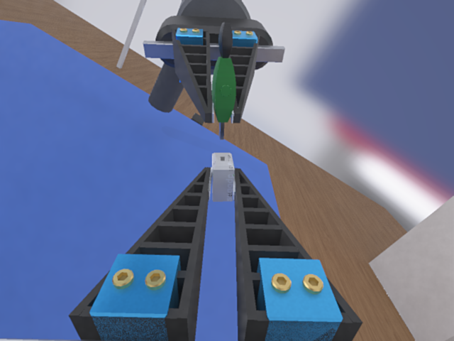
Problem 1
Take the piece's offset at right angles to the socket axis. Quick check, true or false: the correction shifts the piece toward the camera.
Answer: True
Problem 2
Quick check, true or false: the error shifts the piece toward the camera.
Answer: False
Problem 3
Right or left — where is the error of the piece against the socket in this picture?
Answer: Left
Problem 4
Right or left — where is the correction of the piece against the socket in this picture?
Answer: Right
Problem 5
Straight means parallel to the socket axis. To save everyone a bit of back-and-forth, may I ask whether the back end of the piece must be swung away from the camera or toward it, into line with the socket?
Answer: Toward
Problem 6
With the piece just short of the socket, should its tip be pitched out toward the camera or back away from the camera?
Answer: Back away from the camera
